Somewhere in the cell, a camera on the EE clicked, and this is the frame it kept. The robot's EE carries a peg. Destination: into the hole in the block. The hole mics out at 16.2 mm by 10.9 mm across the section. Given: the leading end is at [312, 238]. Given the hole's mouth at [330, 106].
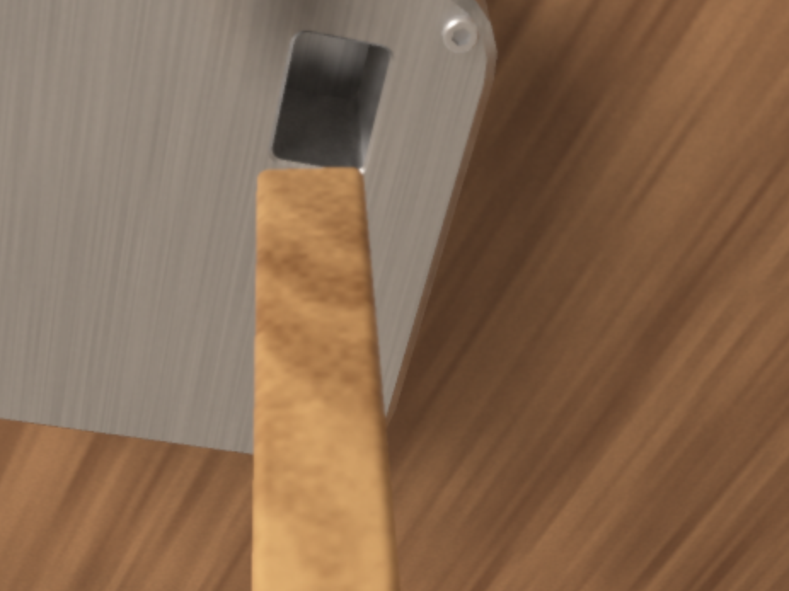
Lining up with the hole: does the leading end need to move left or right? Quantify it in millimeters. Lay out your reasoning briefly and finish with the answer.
Leading end at [312, 238], hole at [330, 106]
Gap along the axis ≈ 27.1 mm
Pushed straight in, it lands at [308, 108]
Its miss has a component of 21.8 px left
Scale that way ≈ 8.8 px/mm
Offset = 21.8 / 8.8 = 2.5 mm
=> 2.5 mm right
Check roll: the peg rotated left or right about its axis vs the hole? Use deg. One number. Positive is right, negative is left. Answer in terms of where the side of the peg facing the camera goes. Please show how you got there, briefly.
Across its leading end, its midline runs from [260, 239] to [364, 236]
Matched to the hole, that would run from [261, 229] to [363, 246]
So it's rolled about 13° left
=> -13
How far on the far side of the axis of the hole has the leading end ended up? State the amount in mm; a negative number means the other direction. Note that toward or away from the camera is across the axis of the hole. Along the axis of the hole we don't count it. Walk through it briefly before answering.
Leading end at [312, 238], hole at [330, 106]
Gap along the axis ≈ 27.1 mm
Pushed straight in, it lands at [308, 108]
Its miss has a component of 1.3 px farther from the camera
Scale that way ≈ 7.94 px/mm
Offset = 1.3 / 7.94 = 0.2 mm
=> 0.2
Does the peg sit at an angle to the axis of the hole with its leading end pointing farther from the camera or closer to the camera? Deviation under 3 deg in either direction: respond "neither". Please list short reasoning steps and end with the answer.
Leading end at [312, 238]
50 mm back along its center line: [325, 576]
If it were straight, that would be at [323, 585]
The difference has a component of 8.6 px closer to the camera
At about 9.13 px/mm, that's 8.6 / 9.13 = 0.9 mm
Its tail end leans asin(0.9 / 50) = 1° that way, so its leading end points farther from the camera
=> neither
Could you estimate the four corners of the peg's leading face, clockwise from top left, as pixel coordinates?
[256, 169], [363, 167], [365, 302], [263, 304]
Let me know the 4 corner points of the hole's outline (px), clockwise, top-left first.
[296, 31], [393, 50], [361, 175], [269, 159]
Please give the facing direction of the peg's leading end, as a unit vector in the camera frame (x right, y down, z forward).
[-0.06, -0.64, 0.76]
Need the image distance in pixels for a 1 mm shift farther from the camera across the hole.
7.9
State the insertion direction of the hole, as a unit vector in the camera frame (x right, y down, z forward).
[-0.06, -0.66, 0.75]
